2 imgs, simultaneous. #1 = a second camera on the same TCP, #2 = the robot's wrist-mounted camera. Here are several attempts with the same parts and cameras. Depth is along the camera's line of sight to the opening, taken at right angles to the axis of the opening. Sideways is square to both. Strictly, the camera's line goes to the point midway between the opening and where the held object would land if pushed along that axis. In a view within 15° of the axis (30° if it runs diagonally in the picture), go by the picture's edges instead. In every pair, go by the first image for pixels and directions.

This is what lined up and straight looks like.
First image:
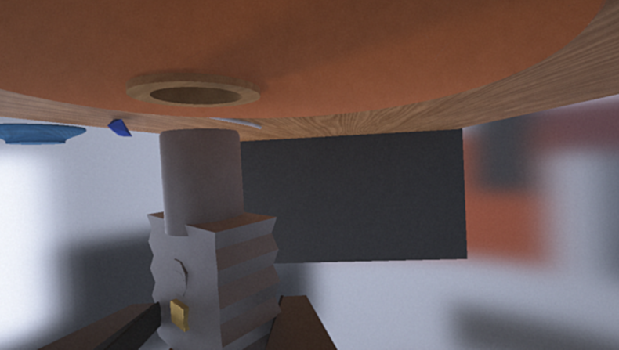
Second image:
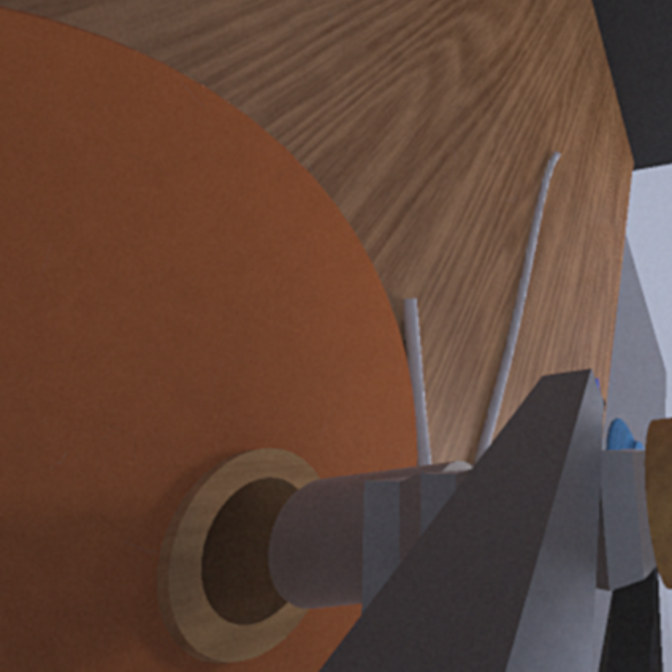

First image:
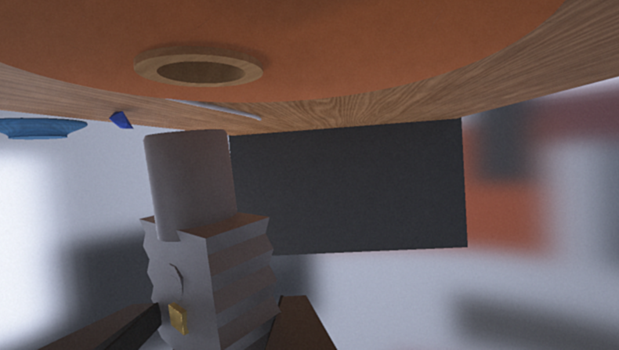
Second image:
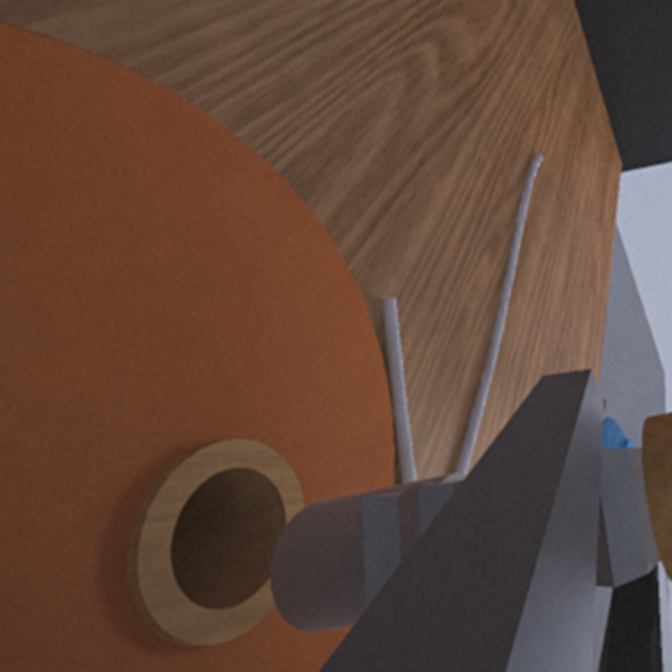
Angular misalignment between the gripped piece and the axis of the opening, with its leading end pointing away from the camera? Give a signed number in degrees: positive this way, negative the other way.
-0.9
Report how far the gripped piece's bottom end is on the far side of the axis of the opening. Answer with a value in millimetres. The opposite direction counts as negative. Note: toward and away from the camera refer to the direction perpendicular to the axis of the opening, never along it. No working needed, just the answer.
-4.0
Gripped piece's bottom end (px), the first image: (186, 133)
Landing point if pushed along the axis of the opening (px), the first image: (181, 69)

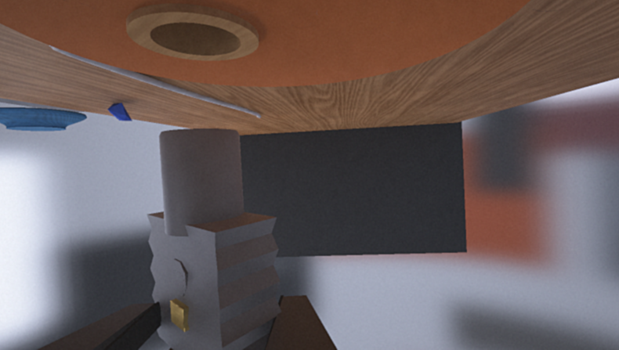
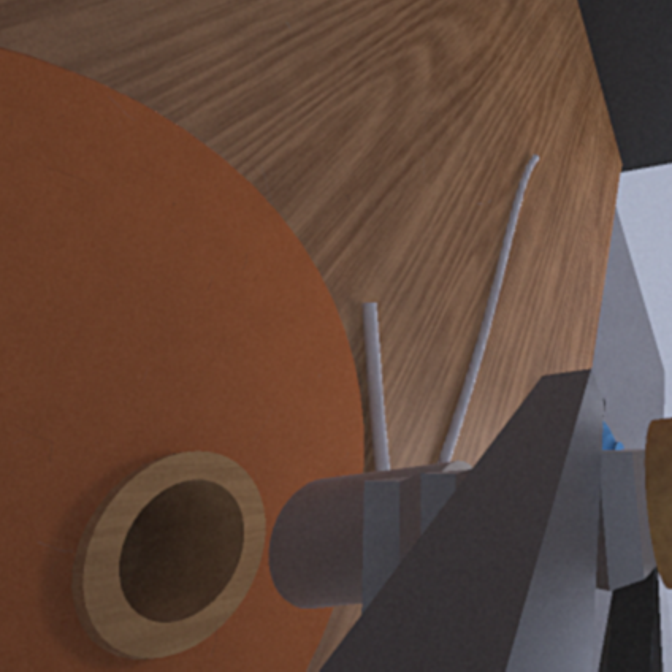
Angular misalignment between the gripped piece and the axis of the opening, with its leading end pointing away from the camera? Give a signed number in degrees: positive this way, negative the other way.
0.0
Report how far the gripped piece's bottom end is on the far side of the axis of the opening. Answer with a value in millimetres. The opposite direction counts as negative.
-1.7
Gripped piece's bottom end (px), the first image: (200, 132)
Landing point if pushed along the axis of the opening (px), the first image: (195, 38)

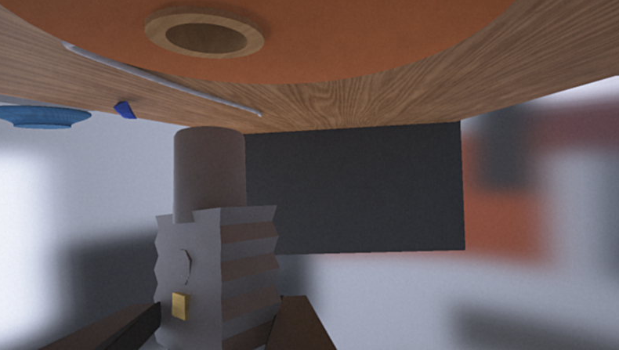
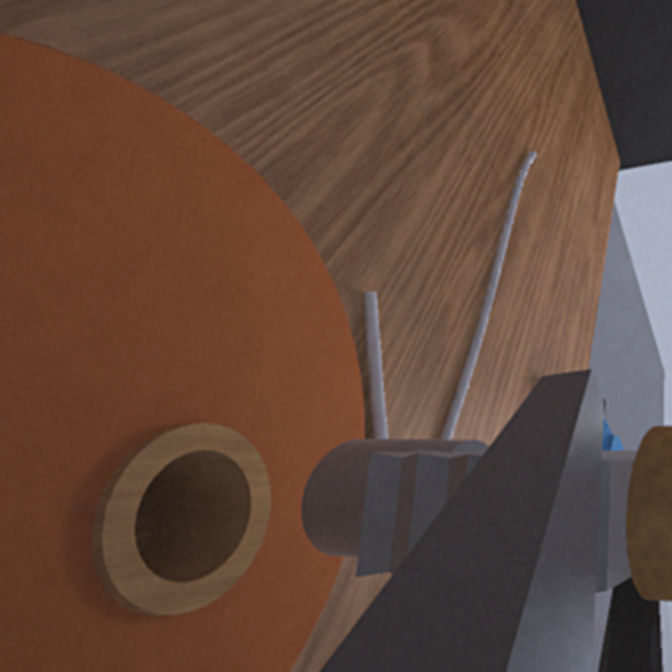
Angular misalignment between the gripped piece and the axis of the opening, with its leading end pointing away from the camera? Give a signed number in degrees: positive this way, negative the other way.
11.0
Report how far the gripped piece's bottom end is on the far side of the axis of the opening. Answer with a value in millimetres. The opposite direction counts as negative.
1.8
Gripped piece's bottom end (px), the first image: (210, 135)
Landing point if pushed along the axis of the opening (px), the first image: (204, 42)

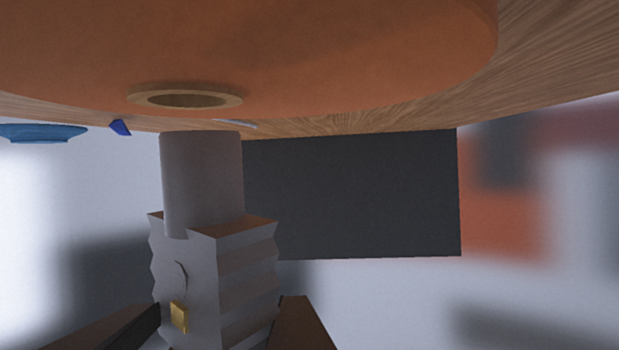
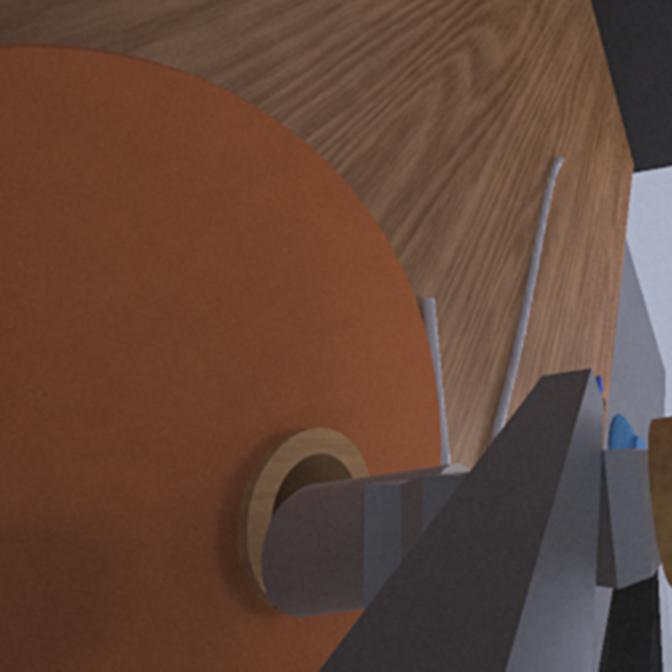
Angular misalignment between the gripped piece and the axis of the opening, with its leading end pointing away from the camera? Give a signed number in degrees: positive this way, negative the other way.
-2.2
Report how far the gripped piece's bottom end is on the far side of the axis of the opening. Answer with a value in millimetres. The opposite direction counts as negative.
-17.3
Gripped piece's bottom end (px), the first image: (201, 132)
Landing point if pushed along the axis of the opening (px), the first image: (198, 90)

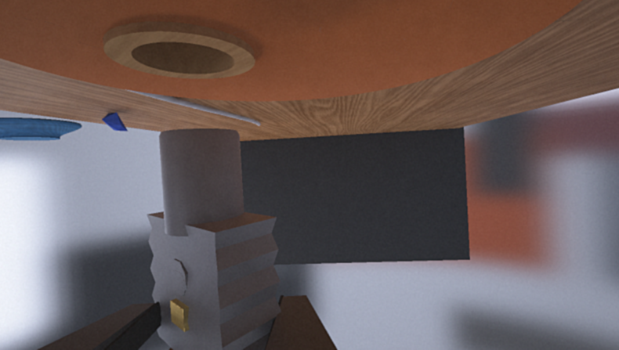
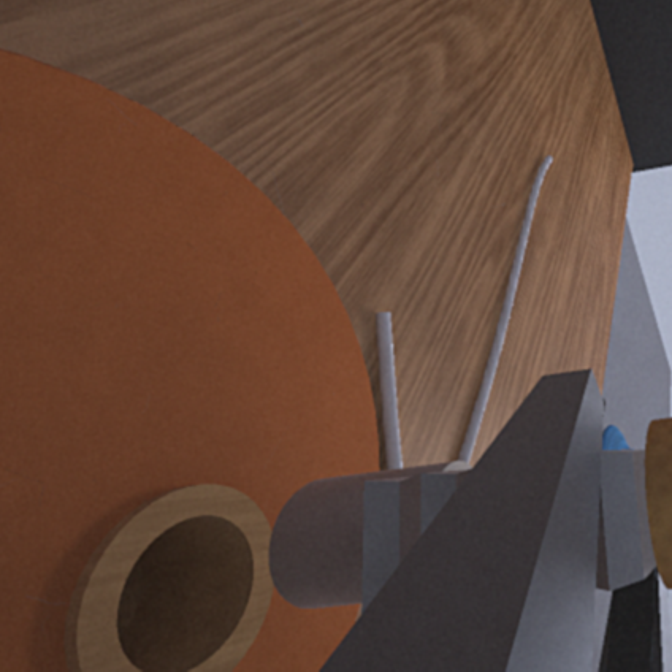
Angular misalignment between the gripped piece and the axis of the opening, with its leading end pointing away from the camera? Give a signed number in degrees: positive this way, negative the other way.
-0.6
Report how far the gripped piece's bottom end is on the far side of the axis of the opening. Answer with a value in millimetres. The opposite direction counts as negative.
7.1
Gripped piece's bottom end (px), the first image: (200, 132)
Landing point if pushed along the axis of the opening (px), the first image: (197, 69)
